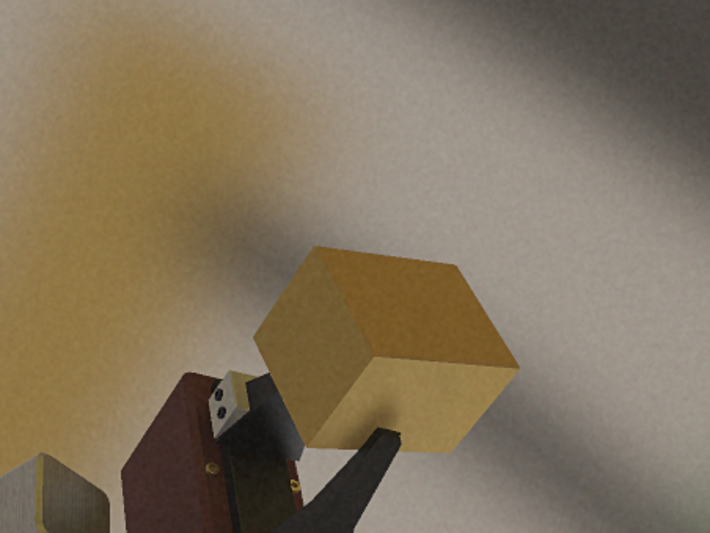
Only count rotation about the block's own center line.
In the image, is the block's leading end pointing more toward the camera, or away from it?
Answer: Toward
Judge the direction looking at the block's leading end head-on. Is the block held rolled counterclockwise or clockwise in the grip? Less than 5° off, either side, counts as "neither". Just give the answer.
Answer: Counterclockwise
